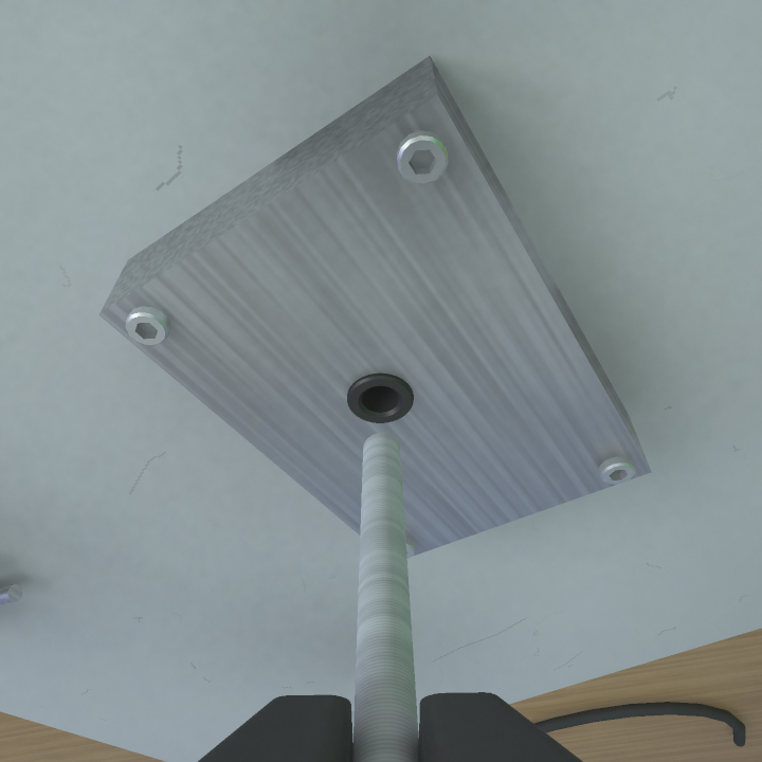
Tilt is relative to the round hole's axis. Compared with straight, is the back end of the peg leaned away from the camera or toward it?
Toward the camera

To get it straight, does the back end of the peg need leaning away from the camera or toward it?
Away from the camera

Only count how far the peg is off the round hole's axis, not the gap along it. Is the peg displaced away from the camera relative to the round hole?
No

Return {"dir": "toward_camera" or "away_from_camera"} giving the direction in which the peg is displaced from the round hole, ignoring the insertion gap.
{"dir": "toward_camera"}
